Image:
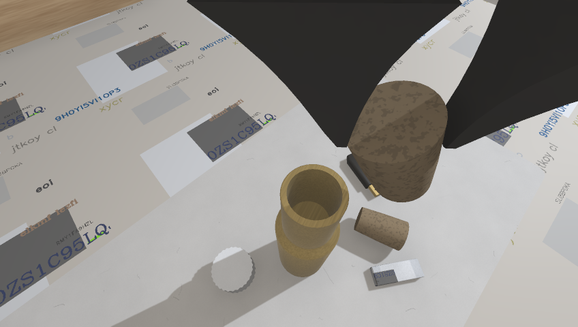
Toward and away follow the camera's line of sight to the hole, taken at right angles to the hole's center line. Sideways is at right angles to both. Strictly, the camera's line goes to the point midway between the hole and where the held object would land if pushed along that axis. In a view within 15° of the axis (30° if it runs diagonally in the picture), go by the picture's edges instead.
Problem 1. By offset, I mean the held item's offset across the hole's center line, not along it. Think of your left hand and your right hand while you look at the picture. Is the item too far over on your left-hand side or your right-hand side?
It's too far over on the right-hand side.
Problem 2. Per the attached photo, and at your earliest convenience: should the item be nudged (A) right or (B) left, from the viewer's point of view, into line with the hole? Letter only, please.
B
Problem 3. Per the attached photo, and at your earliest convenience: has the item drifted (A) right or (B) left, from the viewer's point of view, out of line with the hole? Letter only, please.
A
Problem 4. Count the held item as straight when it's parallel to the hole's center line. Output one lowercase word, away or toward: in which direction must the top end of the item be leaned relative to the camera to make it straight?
away
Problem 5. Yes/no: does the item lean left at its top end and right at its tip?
yes
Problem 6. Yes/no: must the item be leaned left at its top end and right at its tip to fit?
no
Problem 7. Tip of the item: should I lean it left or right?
Left.
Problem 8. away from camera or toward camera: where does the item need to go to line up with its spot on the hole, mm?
toward camera, 17 mm
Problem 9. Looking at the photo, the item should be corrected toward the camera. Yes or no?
Yes
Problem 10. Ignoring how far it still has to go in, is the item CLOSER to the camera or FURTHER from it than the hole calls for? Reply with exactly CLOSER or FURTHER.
FURTHER
